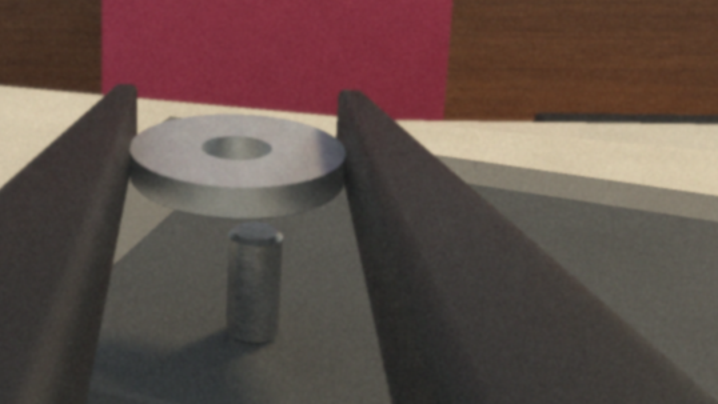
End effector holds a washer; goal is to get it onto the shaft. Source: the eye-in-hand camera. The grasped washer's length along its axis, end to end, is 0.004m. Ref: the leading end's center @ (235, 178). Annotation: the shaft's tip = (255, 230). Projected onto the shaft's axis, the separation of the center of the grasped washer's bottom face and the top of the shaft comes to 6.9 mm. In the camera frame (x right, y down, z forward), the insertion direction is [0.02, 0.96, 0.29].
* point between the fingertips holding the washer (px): (236, 114)
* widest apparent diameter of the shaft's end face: 44 px
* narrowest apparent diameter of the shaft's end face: 17 px
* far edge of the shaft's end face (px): (255, 222)
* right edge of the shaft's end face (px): (277, 231)
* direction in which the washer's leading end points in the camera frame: [0.02, 0.96, 0.29]
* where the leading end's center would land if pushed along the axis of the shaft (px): (234, 228)
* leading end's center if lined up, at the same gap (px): (257, 180)
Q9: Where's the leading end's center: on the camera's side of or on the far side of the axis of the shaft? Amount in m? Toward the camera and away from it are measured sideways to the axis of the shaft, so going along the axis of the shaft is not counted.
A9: far side, 0.0003 m
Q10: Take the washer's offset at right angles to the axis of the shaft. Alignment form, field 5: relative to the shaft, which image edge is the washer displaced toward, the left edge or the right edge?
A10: Left edge
